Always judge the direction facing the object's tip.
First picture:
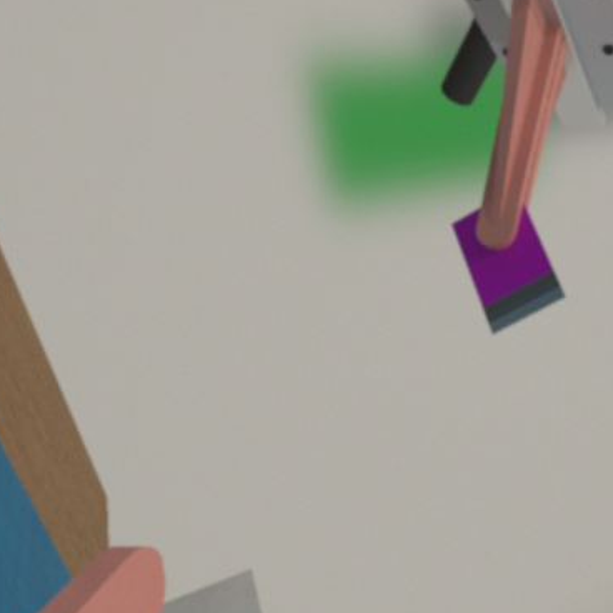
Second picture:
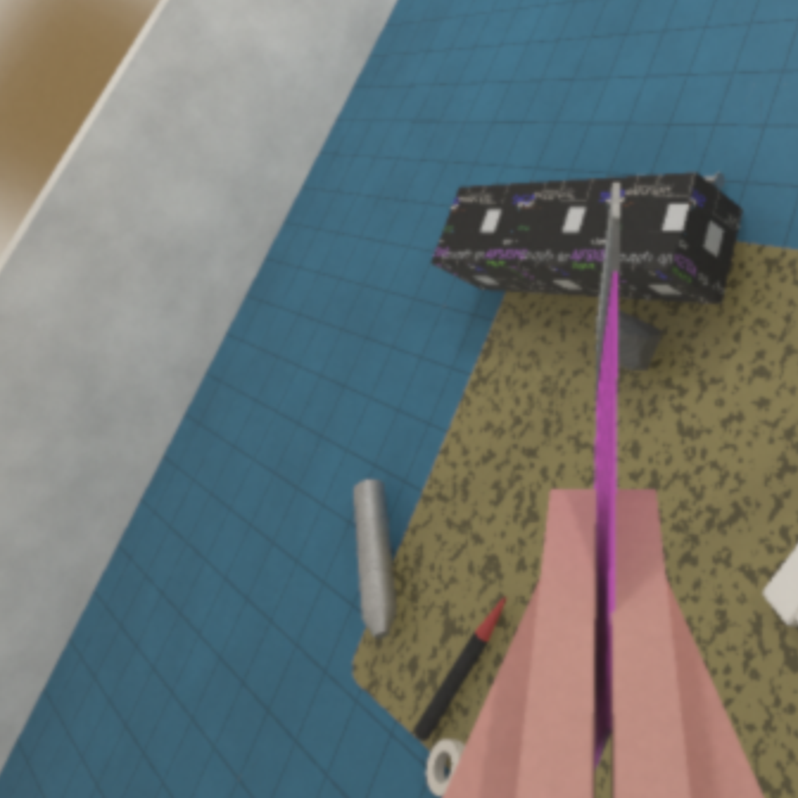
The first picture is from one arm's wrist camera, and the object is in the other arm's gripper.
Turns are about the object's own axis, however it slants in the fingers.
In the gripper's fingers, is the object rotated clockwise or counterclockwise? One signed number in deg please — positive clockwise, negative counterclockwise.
-3

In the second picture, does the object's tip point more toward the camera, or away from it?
Away
